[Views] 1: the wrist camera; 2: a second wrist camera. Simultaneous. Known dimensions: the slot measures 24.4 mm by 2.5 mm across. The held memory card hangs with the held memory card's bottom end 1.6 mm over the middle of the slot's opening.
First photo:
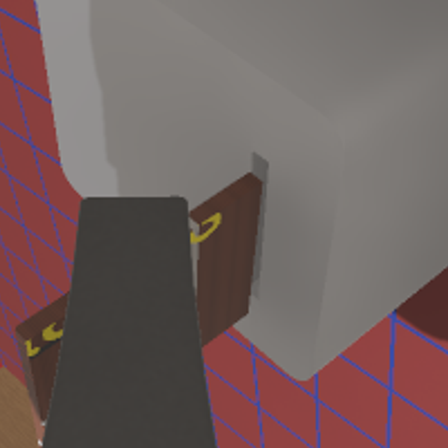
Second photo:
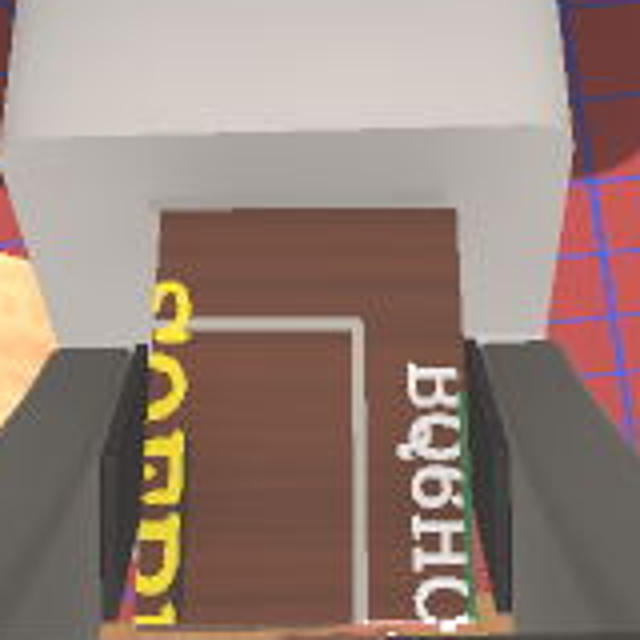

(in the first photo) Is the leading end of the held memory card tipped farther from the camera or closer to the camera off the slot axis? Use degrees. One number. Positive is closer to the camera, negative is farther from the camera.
-0.6
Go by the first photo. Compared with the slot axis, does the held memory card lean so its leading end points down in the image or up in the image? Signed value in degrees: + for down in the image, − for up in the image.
0.6
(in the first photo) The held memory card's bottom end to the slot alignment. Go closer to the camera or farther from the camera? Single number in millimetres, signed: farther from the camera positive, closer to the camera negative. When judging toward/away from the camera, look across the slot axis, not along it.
-0.5
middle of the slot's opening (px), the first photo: (255, 230)
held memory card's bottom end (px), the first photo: (250, 247)
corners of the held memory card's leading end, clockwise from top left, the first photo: (250, 170), (264, 181), (249, 313), (238, 303)
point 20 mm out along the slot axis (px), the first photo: (126, 323)
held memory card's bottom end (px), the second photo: (309, 213)
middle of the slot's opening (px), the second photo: (296, 200)
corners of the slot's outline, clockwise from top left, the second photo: (147, 197), (444, 189), (444, 204), (150, 212)
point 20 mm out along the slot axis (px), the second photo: (297, 439)
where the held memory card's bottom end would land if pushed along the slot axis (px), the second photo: (308, 195)
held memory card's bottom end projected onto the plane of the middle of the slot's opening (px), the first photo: (259, 240)
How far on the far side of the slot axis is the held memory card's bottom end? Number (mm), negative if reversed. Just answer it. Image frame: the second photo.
-0.8
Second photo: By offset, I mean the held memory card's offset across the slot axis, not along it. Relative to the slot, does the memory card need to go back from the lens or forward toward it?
Back from the lens, 0.8 mm.
